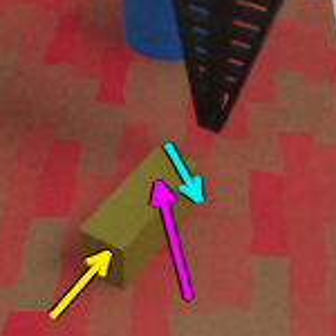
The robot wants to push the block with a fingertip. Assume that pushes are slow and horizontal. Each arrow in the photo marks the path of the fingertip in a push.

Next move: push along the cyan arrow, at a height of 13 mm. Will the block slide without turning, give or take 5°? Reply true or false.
false
